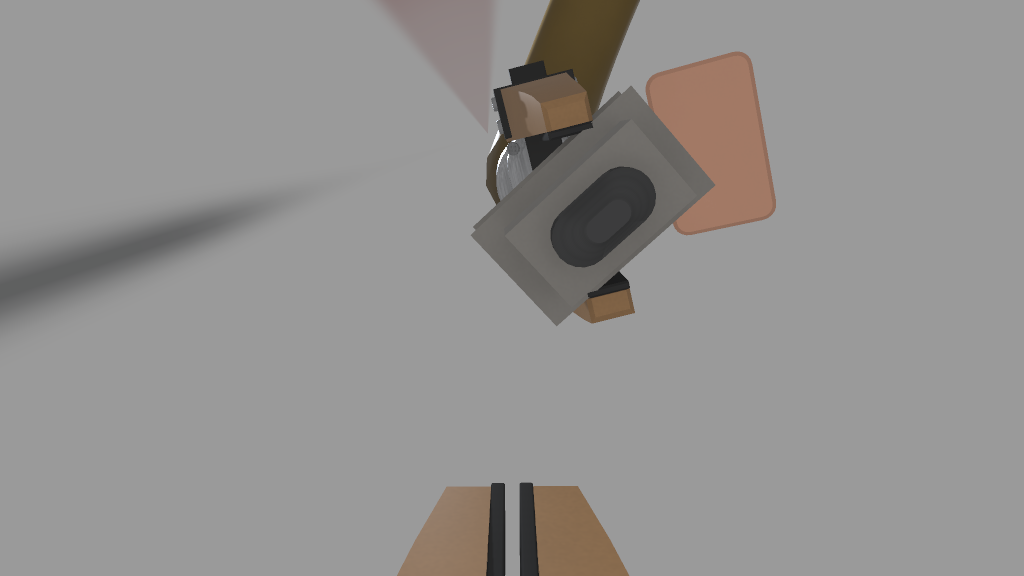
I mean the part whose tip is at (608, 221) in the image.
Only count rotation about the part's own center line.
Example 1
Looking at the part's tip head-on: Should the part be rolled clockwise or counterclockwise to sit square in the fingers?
clockwise

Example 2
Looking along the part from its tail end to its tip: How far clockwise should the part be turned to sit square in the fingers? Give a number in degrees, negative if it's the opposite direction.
-29
